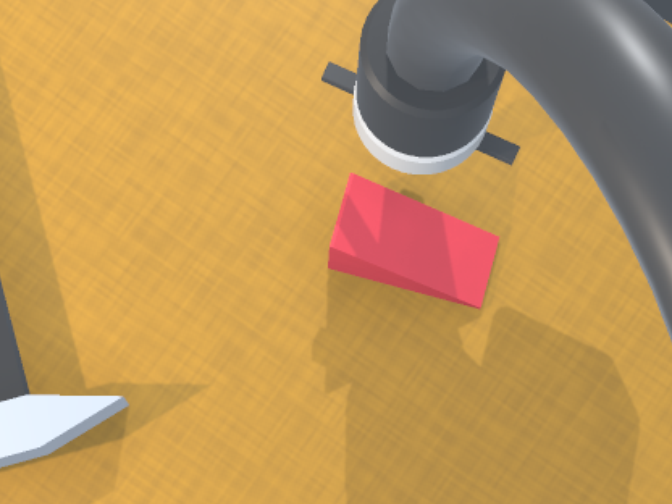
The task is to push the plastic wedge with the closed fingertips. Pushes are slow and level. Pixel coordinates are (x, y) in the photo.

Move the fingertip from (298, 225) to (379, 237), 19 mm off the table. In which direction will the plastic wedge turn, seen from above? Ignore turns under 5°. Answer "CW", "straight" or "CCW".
straight
